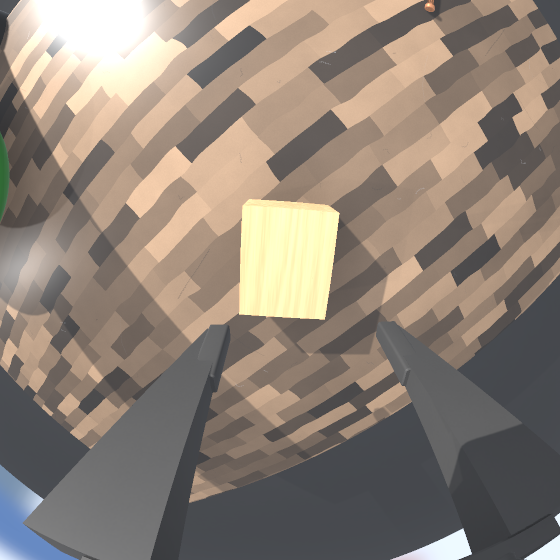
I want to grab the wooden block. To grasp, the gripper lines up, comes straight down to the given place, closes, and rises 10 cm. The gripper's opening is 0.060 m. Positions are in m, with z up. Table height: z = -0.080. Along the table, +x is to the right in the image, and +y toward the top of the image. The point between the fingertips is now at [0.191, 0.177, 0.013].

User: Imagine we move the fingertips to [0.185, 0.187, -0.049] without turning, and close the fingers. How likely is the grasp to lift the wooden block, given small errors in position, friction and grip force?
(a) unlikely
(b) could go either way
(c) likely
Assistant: c
